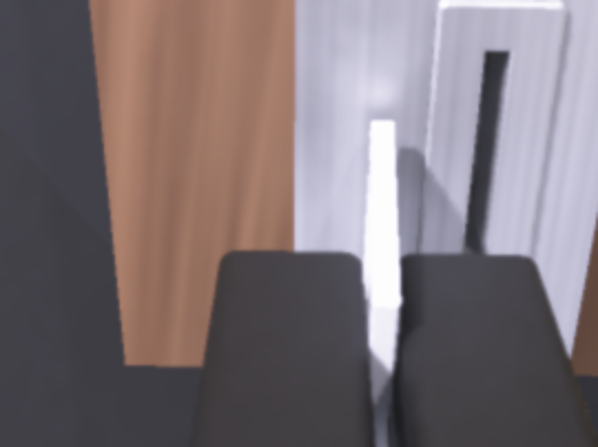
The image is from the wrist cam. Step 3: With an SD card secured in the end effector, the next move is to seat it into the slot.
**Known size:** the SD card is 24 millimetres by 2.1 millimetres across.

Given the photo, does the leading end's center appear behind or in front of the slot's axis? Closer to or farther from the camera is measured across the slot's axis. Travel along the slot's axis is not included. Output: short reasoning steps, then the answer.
Leading end at (376, 220), slot at (485, 163)
Gap along the axis ≈ 0.7 mm
Pushed straight in, it lands at (376, 217)
Its miss has a component of 32.8 px away from the viewer
Scale that way ≈ 8.24 px/mm
Offset = 32.8 / 8.24 = 4.0 mm
So: behind
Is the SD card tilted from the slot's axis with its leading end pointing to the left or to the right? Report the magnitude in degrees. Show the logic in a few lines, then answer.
Leading end at (376, 220)
30 mm back along its center line: (377, 403)
If it were straight, that would be at (389, 391)
The difference has a component of 14.6 px to the left
At about 11.74 px/mm, that's 14.6 / 11.74 = 1.2 mm
Its back end leans asin(1.2 / 30) = 2° that way, so its leading end points to the right
So: right, 2°
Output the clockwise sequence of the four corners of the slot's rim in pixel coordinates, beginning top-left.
(485, 51), (511, 52), (485, 263), (461, 262)
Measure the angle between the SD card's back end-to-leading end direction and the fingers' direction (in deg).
4°
